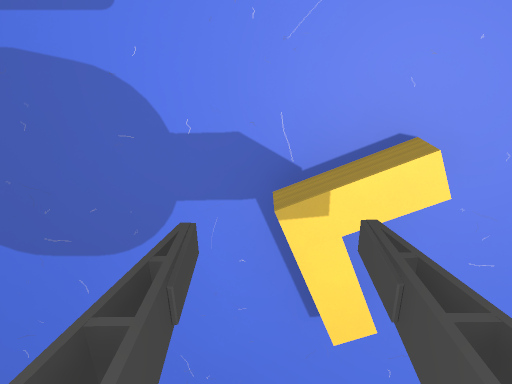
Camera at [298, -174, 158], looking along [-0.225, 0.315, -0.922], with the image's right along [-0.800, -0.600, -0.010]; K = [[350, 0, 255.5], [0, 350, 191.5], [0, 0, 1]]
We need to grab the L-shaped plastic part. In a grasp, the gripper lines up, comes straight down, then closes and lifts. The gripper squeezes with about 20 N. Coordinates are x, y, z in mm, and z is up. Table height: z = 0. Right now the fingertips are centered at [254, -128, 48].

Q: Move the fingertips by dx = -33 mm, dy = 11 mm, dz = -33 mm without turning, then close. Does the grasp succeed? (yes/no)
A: yes

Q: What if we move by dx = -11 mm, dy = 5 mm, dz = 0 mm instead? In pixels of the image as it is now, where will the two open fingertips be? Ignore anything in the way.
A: [214, 263] and [370, 261]
